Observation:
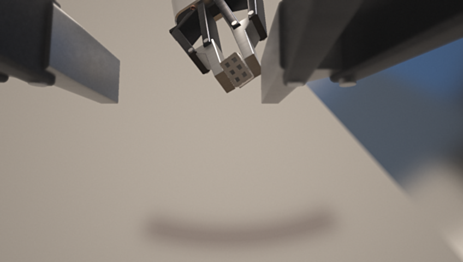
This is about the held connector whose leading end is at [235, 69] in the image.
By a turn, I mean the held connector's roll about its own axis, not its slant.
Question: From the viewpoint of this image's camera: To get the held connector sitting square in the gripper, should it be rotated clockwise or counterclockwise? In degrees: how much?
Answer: 6 deg clockwise
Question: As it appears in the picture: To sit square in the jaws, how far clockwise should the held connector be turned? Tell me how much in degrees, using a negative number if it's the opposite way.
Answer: 6
